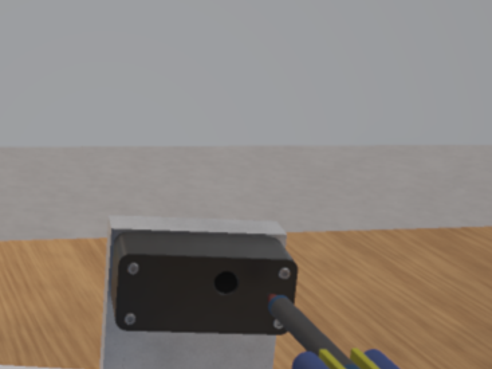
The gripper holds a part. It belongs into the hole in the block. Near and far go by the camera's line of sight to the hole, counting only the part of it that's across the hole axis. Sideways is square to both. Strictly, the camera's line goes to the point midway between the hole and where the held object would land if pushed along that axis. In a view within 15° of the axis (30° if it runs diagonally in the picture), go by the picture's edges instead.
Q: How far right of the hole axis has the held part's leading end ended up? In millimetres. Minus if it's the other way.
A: 12
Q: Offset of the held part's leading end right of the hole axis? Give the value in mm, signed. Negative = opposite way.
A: 12
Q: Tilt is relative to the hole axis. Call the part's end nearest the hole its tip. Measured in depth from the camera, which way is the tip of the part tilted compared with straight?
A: Toward the camera
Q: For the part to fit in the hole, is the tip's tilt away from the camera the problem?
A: No
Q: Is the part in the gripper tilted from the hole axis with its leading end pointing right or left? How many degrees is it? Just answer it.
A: 7° left
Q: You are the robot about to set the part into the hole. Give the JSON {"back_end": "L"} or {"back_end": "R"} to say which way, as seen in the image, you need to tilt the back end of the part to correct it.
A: {"back_end": "L"}
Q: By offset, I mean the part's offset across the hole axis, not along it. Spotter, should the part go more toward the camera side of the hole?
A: Yes
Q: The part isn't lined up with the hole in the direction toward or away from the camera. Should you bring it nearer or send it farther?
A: Nearer
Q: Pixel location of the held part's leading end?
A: [267, 294]
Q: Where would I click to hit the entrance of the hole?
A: [226, 283]
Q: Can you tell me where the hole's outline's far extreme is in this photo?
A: [231, 292]
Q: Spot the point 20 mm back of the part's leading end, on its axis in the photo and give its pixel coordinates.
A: [288, 315]
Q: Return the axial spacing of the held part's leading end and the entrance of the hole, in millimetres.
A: 8
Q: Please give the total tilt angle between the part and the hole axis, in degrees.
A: 9
